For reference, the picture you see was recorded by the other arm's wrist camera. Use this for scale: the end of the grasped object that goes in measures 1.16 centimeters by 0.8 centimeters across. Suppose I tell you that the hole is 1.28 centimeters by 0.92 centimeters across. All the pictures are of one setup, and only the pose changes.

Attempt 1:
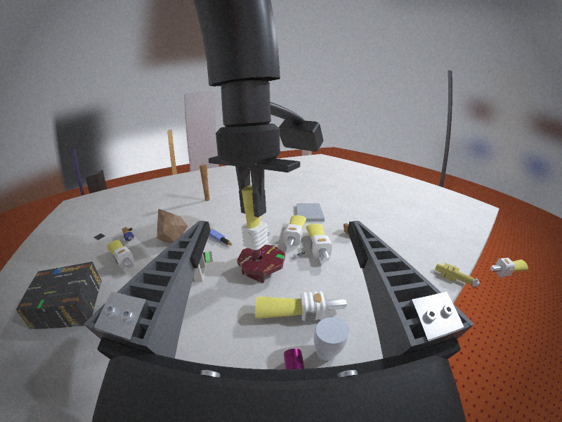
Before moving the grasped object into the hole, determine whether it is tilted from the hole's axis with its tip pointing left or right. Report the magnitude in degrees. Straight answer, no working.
0°
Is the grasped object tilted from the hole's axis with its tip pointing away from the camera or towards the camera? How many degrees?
0°
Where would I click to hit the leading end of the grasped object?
(256, 257)
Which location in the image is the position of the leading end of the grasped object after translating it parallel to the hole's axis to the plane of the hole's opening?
(256, 257)
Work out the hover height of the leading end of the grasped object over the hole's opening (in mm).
0.1

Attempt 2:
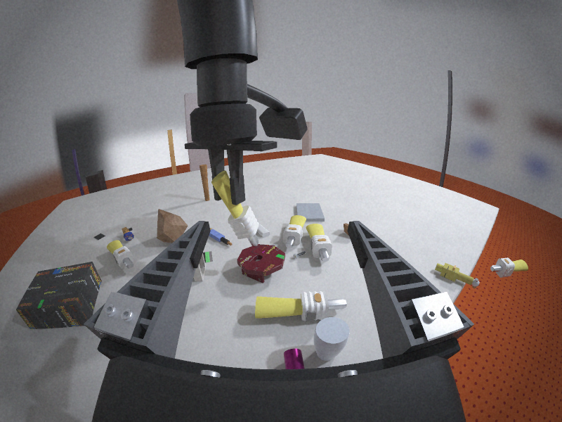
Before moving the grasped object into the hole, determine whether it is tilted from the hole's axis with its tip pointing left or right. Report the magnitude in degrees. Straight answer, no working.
21° right
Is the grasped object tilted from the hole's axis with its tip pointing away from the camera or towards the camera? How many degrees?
5° away
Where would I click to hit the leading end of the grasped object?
(255, 244)
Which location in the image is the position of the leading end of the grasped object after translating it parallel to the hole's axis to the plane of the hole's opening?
(257, 261)
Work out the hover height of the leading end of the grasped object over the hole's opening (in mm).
24.0

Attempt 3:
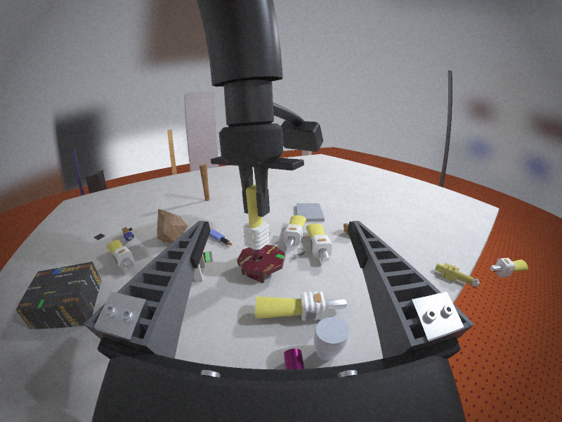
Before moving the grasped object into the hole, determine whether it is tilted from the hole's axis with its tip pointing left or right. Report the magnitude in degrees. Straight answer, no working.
3° left
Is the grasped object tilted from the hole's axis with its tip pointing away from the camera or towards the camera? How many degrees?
0°
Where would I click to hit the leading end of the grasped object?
(256, 257)
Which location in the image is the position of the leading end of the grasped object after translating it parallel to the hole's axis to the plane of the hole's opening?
(256, 257)
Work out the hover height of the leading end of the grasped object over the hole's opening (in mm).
0.3

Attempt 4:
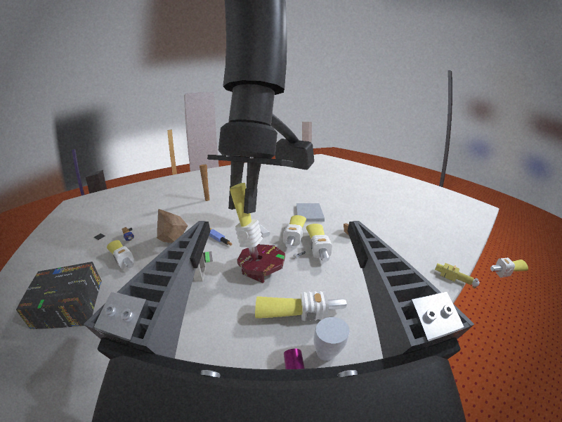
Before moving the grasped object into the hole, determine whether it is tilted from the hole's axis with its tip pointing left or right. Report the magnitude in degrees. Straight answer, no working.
8° right
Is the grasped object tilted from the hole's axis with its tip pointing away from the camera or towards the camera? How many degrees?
6° towards
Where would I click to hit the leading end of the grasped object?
(255, 256)
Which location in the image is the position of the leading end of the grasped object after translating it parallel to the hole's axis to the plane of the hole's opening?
(255, 258)
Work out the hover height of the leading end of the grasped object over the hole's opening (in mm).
1.8

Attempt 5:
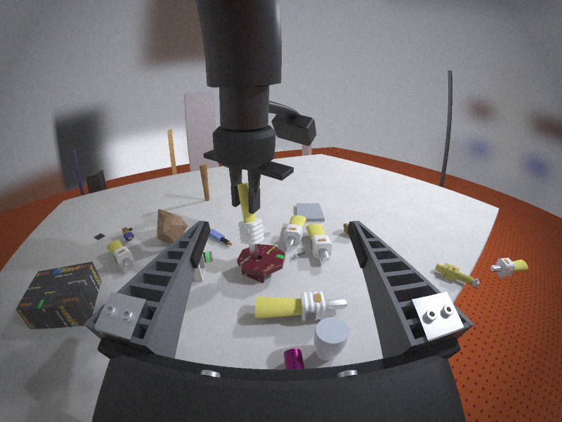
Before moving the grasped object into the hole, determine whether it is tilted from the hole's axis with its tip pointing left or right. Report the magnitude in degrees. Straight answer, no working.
2° right
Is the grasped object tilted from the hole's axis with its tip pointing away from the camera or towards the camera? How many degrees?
12° towards
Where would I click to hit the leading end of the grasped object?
(254, 256)
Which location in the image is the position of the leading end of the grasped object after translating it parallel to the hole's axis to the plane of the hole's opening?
(254, 256)
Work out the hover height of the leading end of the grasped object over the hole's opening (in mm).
1.2
